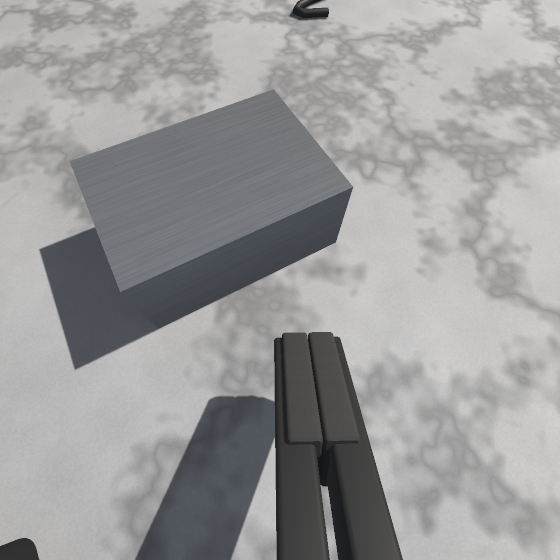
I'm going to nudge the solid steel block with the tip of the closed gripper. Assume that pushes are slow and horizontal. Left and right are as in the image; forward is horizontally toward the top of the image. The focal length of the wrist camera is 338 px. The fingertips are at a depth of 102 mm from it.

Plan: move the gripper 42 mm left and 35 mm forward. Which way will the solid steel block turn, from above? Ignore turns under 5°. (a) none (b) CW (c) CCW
b

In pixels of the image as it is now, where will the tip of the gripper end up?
(180, 252)

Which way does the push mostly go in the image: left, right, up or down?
left

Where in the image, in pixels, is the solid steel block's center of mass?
(217, 206)

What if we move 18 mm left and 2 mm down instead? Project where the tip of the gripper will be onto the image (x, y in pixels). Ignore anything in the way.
(247, 354)

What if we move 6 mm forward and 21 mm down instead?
(300, 351)
